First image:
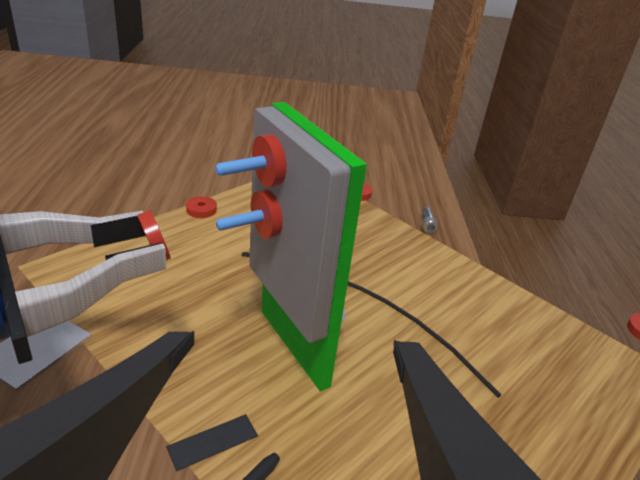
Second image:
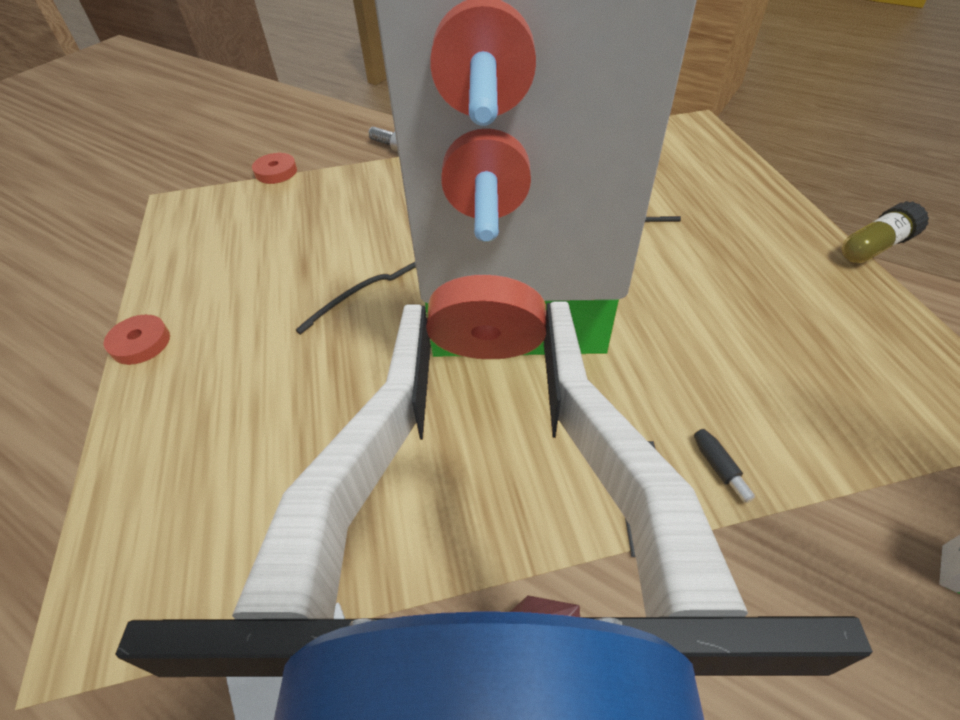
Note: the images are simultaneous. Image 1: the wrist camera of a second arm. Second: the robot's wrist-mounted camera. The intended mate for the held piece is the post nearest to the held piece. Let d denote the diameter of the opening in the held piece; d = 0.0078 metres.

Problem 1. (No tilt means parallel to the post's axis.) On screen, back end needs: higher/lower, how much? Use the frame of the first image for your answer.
Higher, 9.4°
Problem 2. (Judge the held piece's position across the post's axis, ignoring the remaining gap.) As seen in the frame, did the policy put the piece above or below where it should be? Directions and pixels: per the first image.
Above
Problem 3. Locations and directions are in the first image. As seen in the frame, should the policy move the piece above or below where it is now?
Below
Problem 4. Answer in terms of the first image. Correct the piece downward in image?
Yes
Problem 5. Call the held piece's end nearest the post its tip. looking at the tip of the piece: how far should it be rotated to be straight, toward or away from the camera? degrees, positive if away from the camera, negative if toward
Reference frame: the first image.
+10.6°
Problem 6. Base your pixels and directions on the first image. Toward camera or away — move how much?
1.8 mm away from the camera.
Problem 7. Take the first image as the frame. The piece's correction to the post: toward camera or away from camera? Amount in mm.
Away from camera, 1.8 mm.
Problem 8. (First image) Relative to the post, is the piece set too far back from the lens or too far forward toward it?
Too far forward toward the lens, 1.8 mm.
